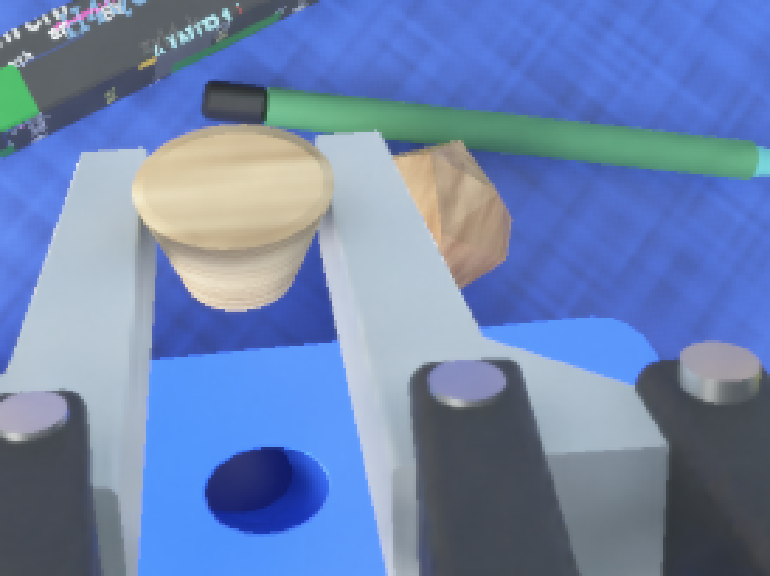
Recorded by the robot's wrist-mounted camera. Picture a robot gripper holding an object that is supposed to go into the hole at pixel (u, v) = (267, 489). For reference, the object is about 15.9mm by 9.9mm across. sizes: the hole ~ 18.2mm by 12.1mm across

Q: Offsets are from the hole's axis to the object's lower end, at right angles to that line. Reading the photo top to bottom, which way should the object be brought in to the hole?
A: Toward the bottom
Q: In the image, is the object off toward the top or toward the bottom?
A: Top
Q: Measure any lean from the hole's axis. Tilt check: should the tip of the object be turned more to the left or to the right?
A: left
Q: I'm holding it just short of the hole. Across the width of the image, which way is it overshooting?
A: To the left.
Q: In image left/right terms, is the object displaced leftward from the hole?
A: Yes
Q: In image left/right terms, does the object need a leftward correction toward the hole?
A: No
